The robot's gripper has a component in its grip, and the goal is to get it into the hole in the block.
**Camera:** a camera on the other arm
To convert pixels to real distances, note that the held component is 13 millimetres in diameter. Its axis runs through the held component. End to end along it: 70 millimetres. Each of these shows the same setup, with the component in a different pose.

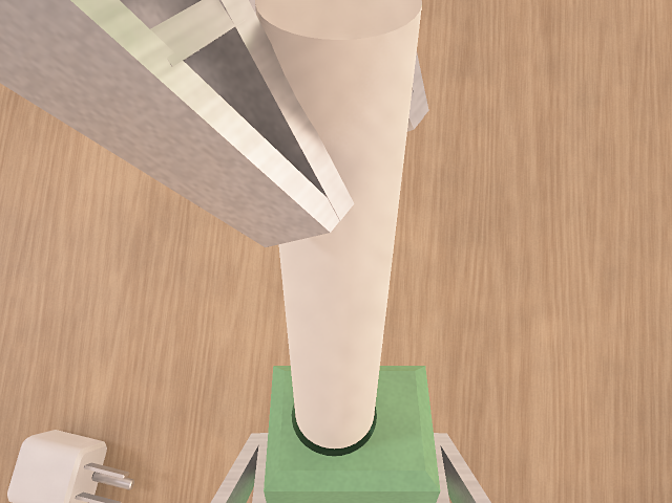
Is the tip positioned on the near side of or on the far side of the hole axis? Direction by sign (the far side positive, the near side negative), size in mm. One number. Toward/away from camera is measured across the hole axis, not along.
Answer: -0.3

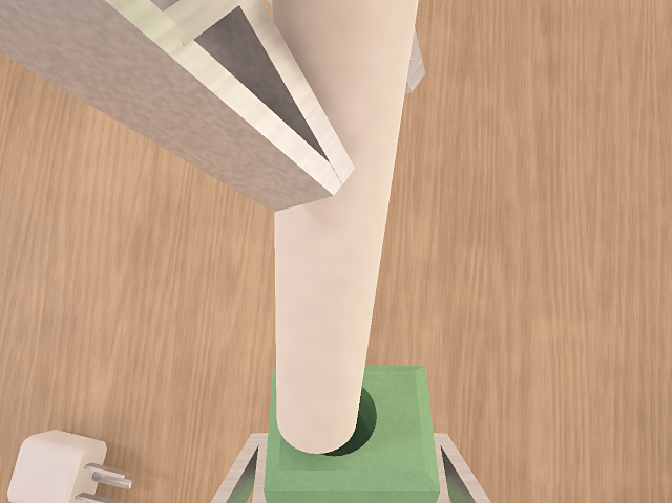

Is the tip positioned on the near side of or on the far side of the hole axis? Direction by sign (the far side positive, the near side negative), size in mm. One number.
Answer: -1.7

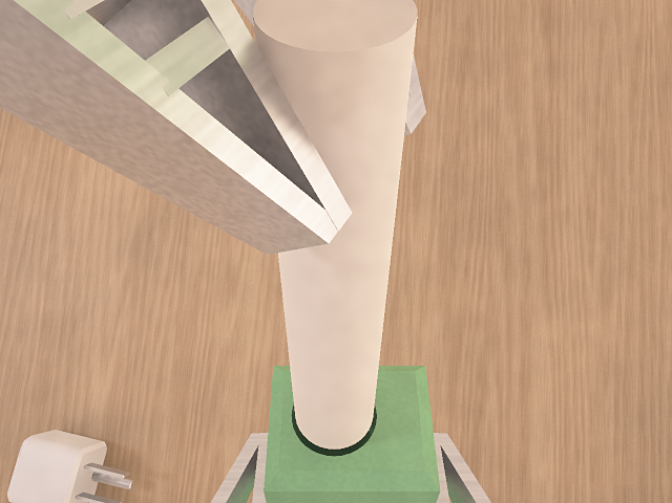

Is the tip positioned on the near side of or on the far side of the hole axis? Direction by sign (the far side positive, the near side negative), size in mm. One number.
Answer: 0.0

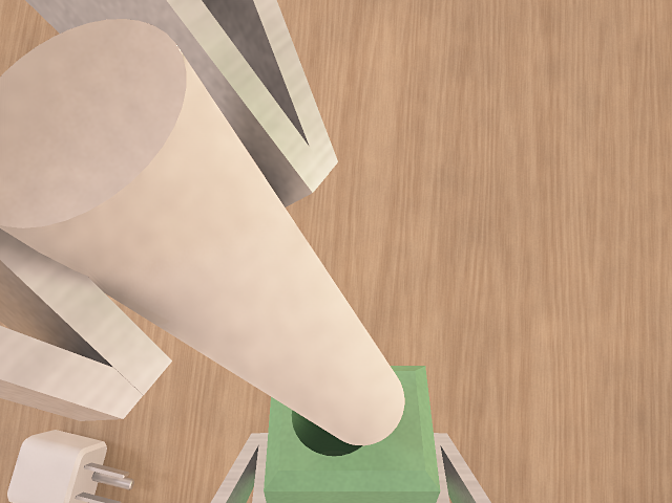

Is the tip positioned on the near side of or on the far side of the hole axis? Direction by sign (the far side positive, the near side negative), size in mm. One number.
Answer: -2.3

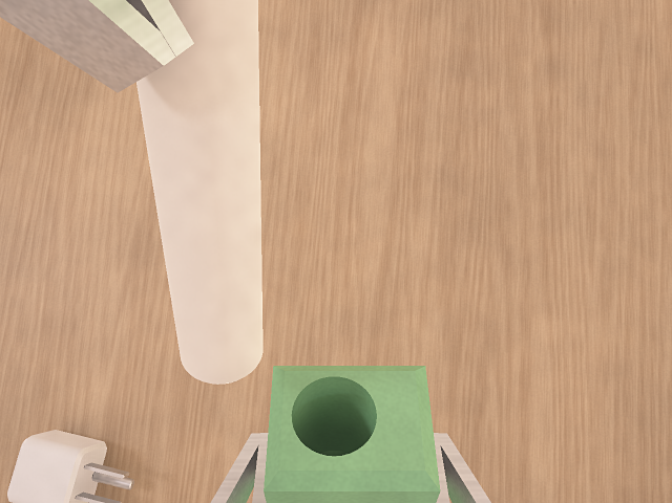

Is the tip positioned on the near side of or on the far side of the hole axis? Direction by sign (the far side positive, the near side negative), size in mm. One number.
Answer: 8.4

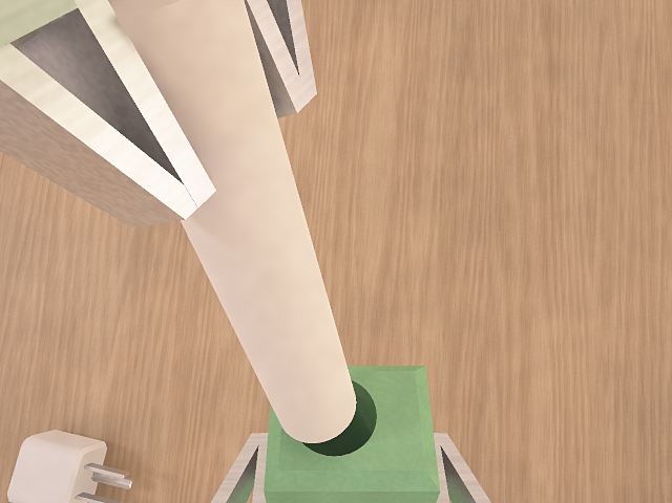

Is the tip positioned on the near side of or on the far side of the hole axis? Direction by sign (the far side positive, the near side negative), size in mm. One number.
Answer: -0.2
